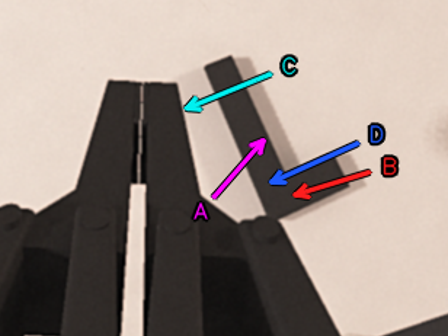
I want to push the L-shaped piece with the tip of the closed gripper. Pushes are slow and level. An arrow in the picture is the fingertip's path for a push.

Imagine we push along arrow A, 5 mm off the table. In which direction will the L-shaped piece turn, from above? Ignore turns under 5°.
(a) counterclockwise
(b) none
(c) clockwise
b
